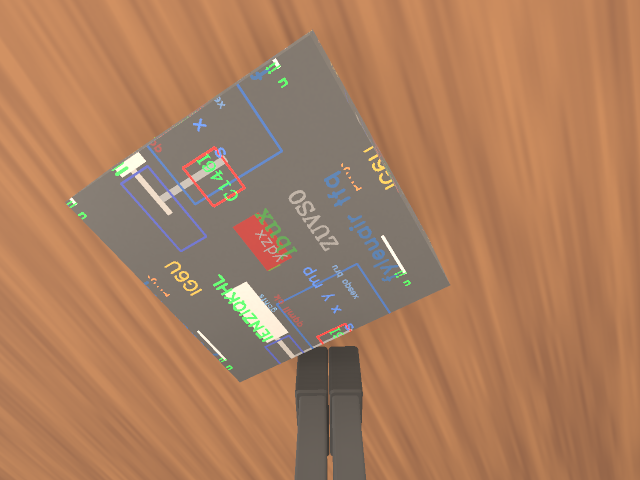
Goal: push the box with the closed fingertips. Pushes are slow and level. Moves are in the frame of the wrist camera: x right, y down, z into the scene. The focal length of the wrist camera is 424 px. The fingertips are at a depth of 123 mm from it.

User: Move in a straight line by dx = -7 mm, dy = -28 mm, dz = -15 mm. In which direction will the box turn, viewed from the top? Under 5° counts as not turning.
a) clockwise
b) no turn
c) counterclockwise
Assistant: b

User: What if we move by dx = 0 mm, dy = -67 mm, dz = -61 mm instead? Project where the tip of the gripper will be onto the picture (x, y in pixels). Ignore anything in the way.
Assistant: (337, 57)

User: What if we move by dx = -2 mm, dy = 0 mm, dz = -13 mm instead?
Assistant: (320, 395)
